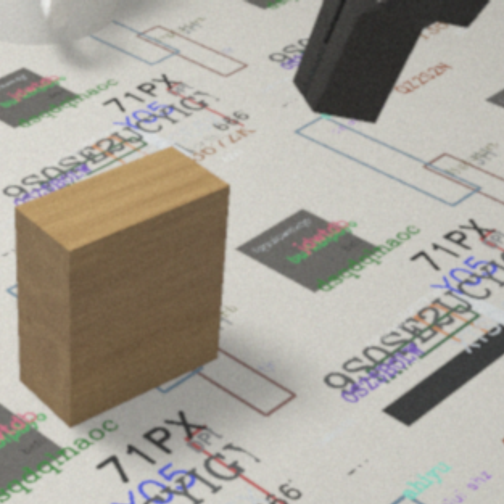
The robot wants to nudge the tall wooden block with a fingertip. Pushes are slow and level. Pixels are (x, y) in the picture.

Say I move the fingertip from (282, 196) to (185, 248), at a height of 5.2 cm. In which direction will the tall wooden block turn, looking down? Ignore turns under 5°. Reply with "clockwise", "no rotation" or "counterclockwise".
clockwise
